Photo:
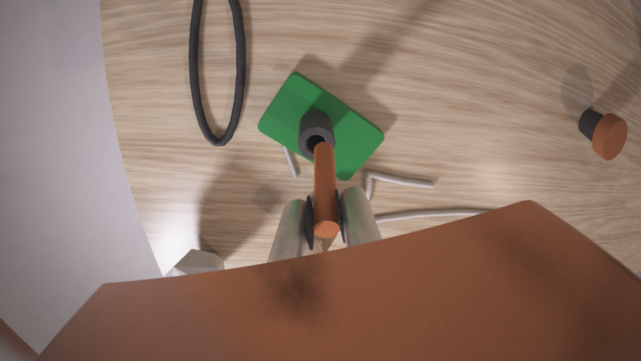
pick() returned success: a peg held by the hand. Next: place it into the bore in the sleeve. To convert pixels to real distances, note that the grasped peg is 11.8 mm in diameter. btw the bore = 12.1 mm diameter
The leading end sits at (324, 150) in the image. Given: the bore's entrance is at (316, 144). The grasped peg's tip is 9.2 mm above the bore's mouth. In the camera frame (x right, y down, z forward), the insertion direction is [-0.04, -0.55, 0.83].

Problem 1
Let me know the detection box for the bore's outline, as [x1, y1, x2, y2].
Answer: [307, 135, 326, 152]
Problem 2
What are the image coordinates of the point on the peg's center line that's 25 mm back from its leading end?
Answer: (324, 175)
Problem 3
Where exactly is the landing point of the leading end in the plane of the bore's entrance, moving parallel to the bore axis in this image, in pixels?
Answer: (323, 143)
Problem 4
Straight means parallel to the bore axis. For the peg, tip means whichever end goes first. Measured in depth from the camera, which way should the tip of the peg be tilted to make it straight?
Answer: Away from the camera
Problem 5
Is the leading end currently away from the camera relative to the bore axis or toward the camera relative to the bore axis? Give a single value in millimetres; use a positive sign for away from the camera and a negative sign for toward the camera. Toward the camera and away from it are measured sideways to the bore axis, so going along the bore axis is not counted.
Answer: 0
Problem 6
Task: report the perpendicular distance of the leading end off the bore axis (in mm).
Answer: 4
